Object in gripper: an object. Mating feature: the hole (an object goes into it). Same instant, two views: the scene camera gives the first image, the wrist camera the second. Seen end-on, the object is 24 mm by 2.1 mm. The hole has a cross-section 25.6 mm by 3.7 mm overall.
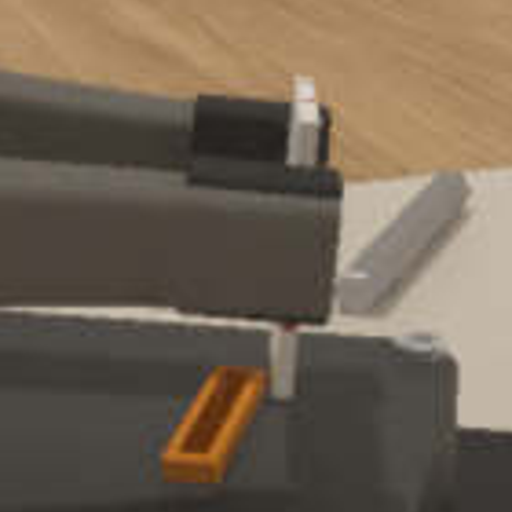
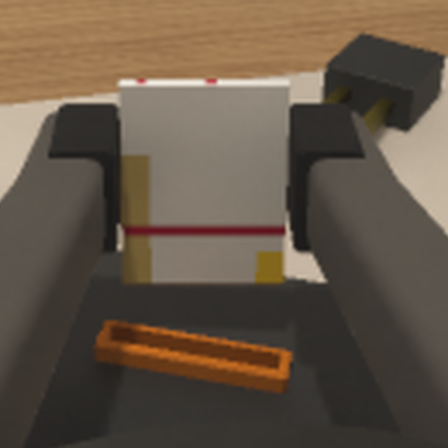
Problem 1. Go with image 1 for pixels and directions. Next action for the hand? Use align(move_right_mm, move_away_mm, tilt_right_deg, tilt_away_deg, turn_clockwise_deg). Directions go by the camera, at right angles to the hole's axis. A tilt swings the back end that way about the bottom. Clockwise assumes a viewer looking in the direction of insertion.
align(-7.6, 1.1, -5, -3, 12)
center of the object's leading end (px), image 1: x=280, y=364
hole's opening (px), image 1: x=216, y=410
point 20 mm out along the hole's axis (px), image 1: x=214, y=251
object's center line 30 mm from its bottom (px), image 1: x=305, y=115
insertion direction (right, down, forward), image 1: [-0.02, 0.93, 0.37]
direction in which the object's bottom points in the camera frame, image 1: [-0.11, 0.94, 0.31]
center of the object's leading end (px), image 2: x=202, y=280
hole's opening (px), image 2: x=193, y=346
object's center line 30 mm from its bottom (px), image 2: x=204, y=94
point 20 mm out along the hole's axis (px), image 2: x=202, y=231
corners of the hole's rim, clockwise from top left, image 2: x=112, y=324, x=281, y=354, x=278, y=369, x=105, y=339
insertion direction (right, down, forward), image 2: [-0.05, 0.90, 0.44]
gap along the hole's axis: 6.4 mm
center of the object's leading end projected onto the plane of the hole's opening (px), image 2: x=200, y=315
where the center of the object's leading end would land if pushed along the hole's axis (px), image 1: x=280, y=413
